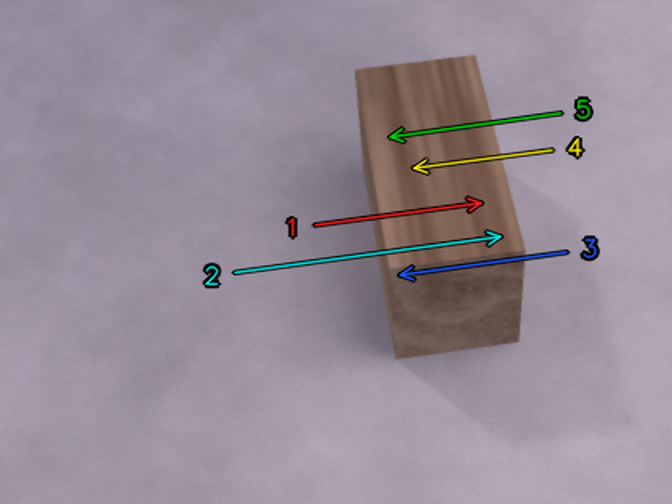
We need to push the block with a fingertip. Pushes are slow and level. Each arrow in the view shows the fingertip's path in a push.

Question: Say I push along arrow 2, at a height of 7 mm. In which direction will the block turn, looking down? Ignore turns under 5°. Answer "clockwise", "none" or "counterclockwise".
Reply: counterclockwise
